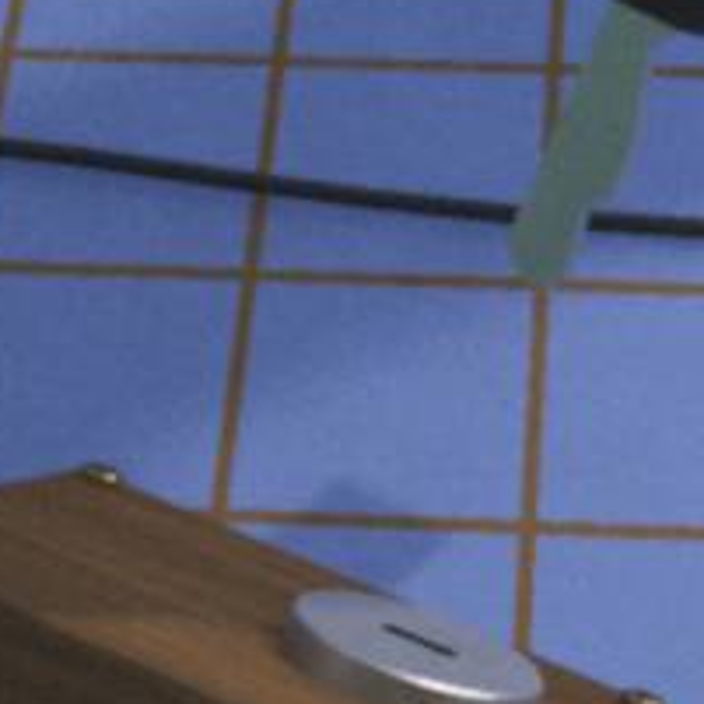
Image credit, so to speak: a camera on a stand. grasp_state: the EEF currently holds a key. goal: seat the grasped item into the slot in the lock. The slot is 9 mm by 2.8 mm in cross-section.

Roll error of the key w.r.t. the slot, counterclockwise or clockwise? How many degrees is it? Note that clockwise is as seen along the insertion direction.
5° clockwise
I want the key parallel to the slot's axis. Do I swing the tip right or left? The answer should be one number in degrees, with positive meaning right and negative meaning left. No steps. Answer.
5
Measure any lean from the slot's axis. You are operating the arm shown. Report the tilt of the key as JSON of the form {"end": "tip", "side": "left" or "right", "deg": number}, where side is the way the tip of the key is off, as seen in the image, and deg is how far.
{"end": "tip", "side": "left", "deg": 5}
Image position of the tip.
(534, 282)
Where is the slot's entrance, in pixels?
(419, 641)
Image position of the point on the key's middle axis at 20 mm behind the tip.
(609, 110)
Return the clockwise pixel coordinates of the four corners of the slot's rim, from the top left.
(379, 627), (388, 624), (459, 654), (451, 658)
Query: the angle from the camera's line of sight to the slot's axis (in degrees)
74
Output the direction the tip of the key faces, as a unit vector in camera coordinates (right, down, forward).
[-0.39, 0.86, 0.32]
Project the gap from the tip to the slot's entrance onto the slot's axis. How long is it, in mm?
42.3 mm
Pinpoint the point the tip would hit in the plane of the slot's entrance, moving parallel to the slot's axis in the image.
(415, 639)
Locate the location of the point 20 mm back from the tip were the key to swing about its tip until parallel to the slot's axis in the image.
(594, 103)
